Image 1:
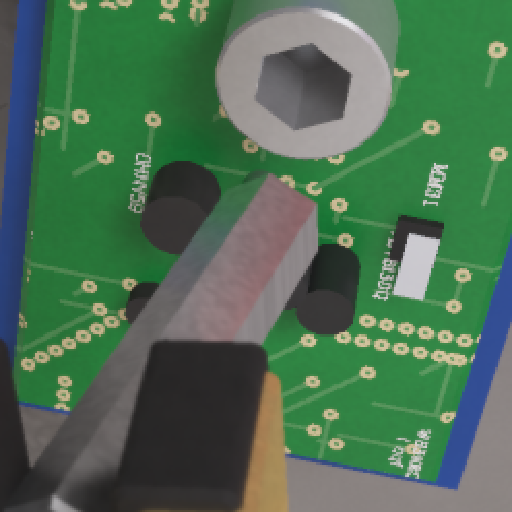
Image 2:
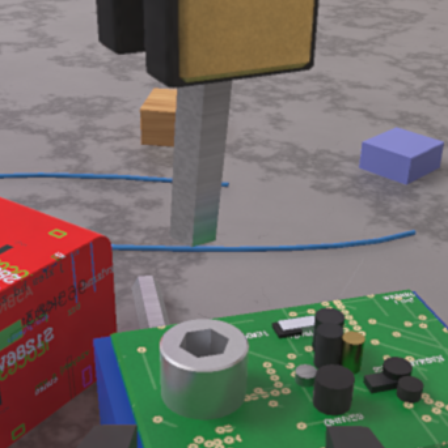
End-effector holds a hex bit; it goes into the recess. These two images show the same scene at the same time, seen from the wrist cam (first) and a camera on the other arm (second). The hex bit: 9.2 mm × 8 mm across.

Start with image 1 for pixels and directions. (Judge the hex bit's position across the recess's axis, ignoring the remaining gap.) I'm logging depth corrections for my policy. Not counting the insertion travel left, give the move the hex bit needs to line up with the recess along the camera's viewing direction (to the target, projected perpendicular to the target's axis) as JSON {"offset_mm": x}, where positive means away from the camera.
{"offset_mm": 2.2}
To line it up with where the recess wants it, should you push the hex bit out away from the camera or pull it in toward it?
Push out
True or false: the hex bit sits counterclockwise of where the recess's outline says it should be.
True.
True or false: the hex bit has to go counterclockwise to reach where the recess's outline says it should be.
False.
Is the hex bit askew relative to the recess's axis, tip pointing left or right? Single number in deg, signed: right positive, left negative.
13.0
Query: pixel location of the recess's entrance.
x=303, y=87
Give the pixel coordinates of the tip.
x=274, y=216
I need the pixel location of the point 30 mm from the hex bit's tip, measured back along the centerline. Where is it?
x=133, y=434
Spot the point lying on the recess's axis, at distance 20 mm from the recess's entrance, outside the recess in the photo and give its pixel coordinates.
x=278, y=207
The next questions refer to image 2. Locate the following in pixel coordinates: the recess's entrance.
x=204, y=342
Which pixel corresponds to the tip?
x=193, y=232
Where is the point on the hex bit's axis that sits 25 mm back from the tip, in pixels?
x=202, y=108
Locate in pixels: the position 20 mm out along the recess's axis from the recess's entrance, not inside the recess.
x=205, y=252
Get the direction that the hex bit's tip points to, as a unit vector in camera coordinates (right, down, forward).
[-0.11, 0.71, 0.70]
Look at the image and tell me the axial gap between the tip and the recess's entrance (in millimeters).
24.5 mm
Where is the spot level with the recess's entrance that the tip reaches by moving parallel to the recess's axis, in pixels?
x=193, y=345
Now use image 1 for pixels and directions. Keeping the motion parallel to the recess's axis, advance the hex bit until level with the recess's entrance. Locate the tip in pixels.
x=305, y=67
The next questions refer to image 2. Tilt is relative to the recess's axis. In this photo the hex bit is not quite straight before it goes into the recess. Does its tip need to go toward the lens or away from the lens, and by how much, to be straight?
Toward the lens, 12.6°
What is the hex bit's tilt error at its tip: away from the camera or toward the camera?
The tip is off by 12.6° away from the camera.
